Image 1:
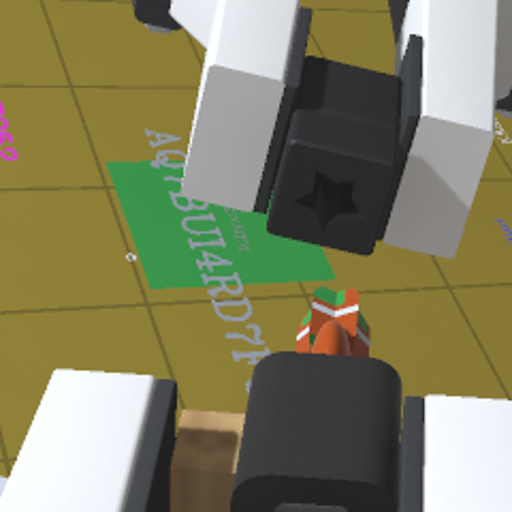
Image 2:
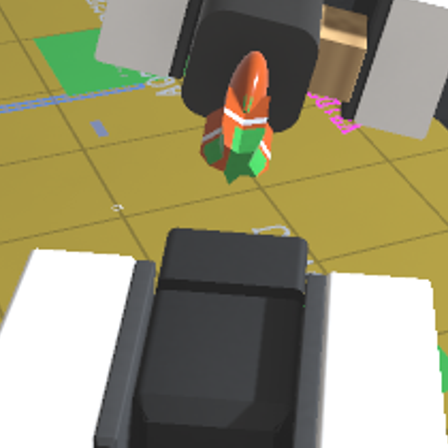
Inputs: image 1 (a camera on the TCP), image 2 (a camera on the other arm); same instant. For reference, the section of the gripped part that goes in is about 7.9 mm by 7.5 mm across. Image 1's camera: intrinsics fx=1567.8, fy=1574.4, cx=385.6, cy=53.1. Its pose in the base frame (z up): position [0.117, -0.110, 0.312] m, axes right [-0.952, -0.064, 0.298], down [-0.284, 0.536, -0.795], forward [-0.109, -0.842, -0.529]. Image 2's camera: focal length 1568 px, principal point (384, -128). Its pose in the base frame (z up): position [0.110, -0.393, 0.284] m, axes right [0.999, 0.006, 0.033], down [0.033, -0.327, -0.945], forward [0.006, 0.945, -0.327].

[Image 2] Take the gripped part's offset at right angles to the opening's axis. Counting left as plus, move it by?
-2.0 mm

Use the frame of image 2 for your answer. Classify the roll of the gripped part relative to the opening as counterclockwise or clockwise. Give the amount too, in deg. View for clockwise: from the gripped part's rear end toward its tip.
Counterclockwise, 11°

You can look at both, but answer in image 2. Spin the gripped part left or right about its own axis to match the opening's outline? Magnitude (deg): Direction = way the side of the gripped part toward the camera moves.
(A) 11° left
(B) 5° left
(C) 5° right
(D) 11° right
A

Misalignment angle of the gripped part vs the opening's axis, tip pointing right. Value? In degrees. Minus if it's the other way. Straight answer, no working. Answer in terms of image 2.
0

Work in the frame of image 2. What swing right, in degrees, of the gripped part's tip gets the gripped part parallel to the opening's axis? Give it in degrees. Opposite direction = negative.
0
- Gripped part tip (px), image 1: (336, 304)
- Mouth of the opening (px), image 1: (331, 200)
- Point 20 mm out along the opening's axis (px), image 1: (319, 297)
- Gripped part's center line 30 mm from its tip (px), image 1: (316, 495)
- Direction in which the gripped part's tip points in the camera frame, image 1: [0.03, -0.45, 0.89]
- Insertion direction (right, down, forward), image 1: [0.03, -0.45, 0.89]
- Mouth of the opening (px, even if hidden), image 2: (235, 287)
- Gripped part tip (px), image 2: (234, 164)
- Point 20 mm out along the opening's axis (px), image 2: (252, 167)
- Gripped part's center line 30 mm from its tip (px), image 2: (256, 25)
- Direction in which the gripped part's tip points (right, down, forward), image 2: [-0.01, 0.42, -0.91]
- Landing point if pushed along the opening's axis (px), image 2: (214, 286)
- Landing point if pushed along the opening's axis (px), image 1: (346, 204)
